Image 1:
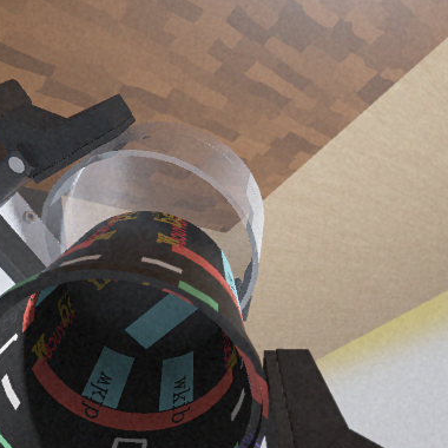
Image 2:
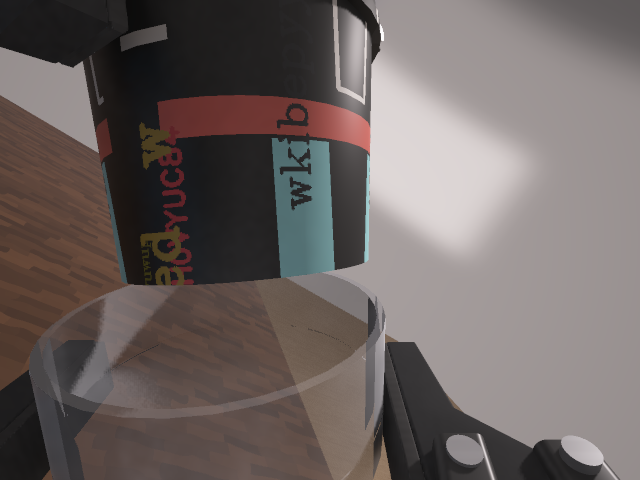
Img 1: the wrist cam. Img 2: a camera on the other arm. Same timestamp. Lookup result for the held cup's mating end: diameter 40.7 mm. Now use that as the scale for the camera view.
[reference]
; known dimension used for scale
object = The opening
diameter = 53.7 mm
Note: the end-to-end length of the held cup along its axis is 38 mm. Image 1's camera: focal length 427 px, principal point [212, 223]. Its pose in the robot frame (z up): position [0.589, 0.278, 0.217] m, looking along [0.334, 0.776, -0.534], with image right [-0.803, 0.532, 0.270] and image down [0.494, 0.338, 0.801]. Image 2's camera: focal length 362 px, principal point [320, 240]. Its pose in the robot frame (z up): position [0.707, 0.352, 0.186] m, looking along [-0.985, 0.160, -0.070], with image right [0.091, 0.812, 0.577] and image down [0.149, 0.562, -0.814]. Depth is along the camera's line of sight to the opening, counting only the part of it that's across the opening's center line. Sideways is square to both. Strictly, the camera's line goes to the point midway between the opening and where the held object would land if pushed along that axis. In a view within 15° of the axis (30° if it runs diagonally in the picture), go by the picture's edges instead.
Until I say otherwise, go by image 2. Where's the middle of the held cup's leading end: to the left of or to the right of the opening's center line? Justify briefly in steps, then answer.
Leading end at [252, 266], opening at [226, 309]
Gap along the axis ≈ 7.9 mm
Pushed straight in, it lands at [255, 308]
Its miss has a component of 28.4 px to the right
Scale that way ≈ 5.67 px/mm
Offset = 28.4 / 5.67 = 5.0 mm
=> right
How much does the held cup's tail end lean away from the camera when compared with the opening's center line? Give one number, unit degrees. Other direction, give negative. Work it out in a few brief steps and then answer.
If it were straight, the held cup would be seen about 74° from end-on
It's seen about 85° from end-on
Its tail end leans 85 - 74 = 11° further from the camera, so its leading end points nearer to the camera
=> +11
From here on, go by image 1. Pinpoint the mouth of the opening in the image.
[146, 257]
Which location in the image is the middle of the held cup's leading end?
[149, 291]
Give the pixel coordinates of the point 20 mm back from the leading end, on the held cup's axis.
[133, 341]
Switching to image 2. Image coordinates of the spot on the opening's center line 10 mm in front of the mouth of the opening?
[222, 255]
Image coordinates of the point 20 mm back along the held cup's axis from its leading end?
[244, 152]
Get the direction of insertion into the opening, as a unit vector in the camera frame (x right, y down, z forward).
[0.02, 0.98, 0.22]
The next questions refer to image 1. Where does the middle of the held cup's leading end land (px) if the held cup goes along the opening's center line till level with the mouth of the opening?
[158, 272]
